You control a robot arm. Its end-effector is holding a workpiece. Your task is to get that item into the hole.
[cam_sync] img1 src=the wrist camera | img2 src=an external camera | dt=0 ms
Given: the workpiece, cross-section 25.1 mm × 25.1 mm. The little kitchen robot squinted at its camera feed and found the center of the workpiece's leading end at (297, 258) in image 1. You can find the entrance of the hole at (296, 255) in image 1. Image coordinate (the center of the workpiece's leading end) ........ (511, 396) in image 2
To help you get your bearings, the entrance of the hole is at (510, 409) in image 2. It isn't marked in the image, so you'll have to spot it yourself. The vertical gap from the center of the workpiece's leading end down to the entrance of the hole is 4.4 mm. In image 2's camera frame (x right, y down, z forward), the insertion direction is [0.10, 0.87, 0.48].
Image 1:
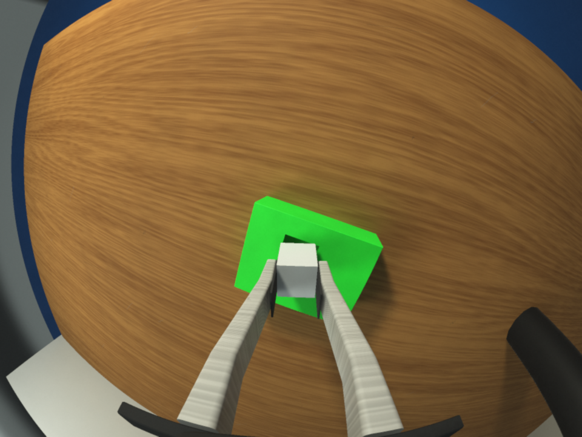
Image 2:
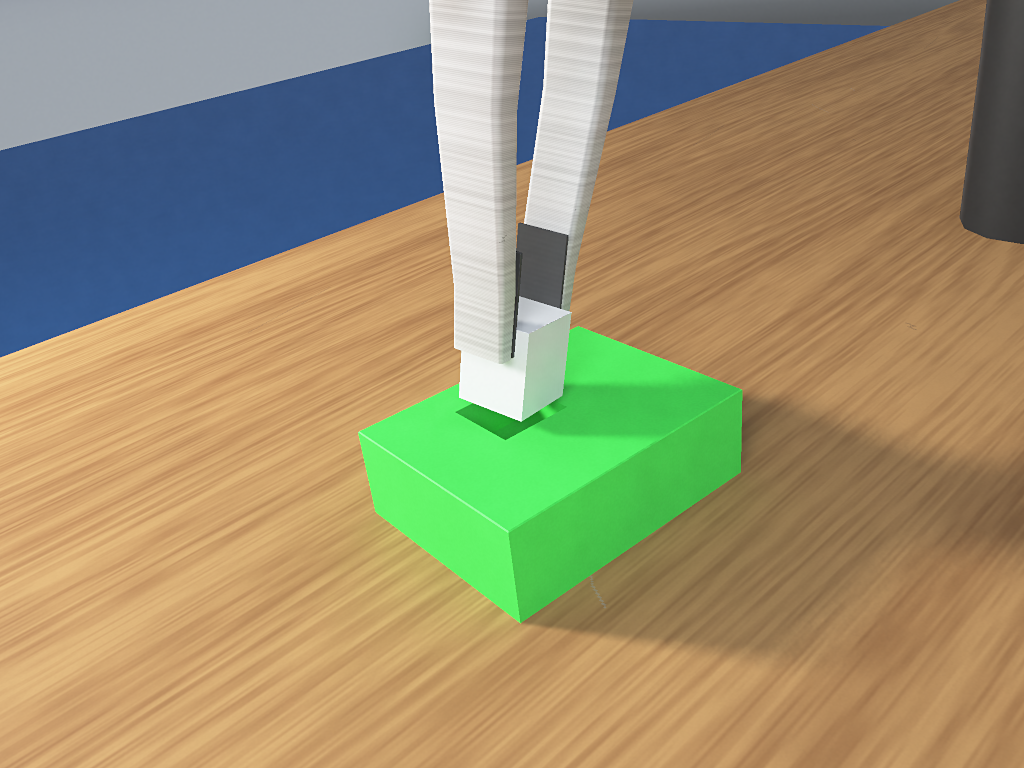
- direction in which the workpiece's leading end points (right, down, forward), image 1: [0.04, -0.35, 0.93]
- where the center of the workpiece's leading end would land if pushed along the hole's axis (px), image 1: (298, 255)
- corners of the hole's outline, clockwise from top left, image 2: (454, 412), (515, 381), (567, 406), (505, 440)

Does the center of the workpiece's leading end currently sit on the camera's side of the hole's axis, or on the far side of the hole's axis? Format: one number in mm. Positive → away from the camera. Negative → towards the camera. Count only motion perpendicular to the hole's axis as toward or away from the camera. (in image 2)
0.9

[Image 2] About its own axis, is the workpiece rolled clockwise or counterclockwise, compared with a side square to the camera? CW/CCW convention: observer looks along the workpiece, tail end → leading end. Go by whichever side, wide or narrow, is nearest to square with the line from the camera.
clockwise
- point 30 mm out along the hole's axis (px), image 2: (500, 329)
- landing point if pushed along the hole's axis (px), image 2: (512, 407)
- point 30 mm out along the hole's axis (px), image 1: (289, 273)

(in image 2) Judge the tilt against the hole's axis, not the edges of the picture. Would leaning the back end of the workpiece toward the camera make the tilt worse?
No
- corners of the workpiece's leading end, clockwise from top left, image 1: (280, 242), (315, 243), (313, 272), (280, 271)
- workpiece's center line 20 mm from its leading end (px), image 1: (296, 273)

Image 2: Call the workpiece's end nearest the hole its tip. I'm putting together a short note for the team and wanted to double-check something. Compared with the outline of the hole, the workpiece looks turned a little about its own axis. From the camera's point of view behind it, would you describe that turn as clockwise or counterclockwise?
Counterclockwise
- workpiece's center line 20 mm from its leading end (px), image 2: (515, 342)

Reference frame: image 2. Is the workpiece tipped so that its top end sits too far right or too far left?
right

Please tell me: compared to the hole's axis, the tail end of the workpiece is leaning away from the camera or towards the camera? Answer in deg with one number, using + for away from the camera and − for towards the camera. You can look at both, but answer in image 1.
3.7

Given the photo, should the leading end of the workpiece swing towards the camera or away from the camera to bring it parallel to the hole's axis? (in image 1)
away
